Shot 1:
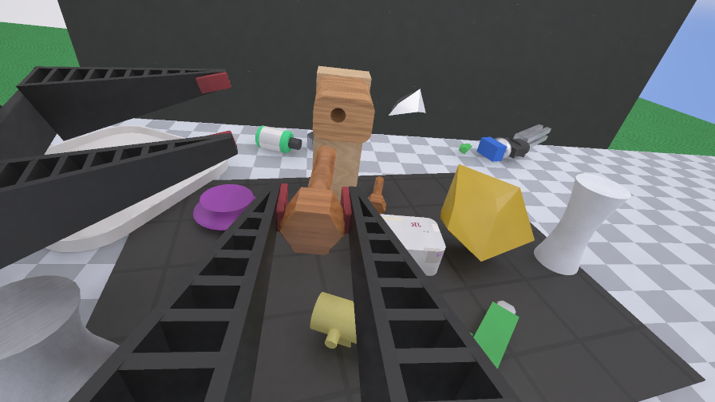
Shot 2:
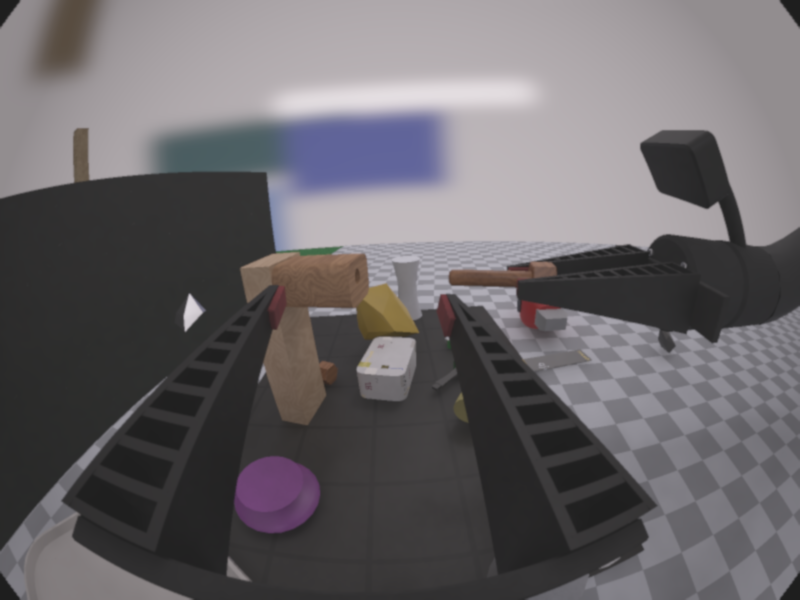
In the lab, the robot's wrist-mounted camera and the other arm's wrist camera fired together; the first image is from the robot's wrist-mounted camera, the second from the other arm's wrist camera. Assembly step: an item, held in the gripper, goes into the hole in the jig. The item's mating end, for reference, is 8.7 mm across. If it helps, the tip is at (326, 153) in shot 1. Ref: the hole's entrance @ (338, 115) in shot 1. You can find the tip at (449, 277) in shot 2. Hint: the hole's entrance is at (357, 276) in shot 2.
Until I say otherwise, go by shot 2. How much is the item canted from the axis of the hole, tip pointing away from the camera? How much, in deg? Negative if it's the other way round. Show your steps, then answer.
If it were straight, the item would be seen about 88° from end-on
It's seen about 85° from end-on
Its back end leans 88 - 85 = 3° closer to the camera, so its tip points farther from the camera
So: +3
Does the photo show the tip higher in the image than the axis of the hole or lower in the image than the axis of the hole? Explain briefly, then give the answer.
Tip at (449, 277), hole at (357, 276)
Gap along the axis ≈ 51.9 mm
Pushed straight in, it lands at (354, 277)
Its miss has a component of 1.6 px down in the image
Scale that way ≈ 1.77 px/mm
Offset = 1.6 / 1.77 = 0.9 mm
So: Lower
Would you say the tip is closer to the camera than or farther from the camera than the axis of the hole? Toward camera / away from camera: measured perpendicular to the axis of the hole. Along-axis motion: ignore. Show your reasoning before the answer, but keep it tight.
Shot 2: tip at (449, 277), hole at (357, 276)
Shot 1: tip at (326, 153), hole at (338, 115)
Let g be the gap along the axis, d the offset away from shot 2's camera, and s the offset downward in shot 2
s ≈ 0.9 mm
In shot 2 it looks 47.5 mm out along the axis: 0.95 g + 0.33 d = 47.5
In shot 1 it looks -5.0 mm across the axis (right is positive): 0.93 d - 0.36 s = -5.0
Solving: g = 51.7 mm, d = -5.0 mm
So: Closer
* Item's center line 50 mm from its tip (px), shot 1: (313, 222)
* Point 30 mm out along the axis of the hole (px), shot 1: (338, 135)
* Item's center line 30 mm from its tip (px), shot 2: (506, 279)
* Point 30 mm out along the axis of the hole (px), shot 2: (409, 275)
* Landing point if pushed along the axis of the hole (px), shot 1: (329, 113)
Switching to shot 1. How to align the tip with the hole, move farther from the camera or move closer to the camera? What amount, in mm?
Farther, 0.7 mm
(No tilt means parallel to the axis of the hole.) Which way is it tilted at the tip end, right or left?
right
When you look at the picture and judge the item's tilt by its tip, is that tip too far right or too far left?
The tip is too far right.
